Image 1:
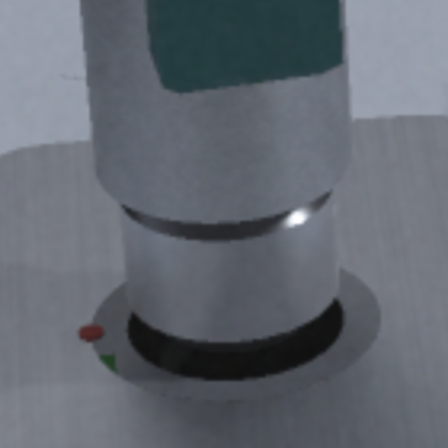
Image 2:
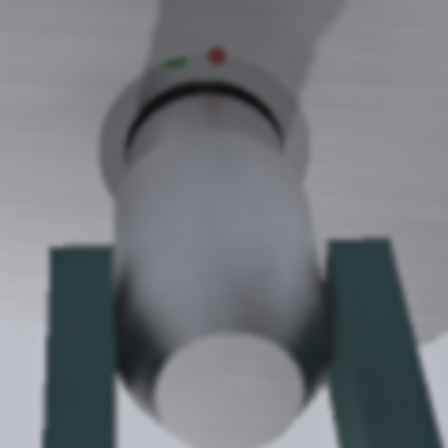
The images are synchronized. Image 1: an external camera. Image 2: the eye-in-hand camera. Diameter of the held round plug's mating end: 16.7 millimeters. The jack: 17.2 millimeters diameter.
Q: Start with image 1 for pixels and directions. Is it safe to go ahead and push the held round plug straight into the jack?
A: Yes. It's lined up and straight, so slide it straight in.
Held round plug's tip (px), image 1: [235, 313]
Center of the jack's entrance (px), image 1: [235, 323]
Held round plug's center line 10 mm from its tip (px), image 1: [227, 203]
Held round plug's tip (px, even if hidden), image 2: [204, 155]
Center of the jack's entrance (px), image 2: [204, 151]
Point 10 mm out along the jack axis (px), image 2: [208, 196]
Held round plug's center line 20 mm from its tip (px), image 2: [214, 249]
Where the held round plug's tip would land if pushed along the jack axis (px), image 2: [204, 151]
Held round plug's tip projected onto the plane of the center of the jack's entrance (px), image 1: [235, 323]
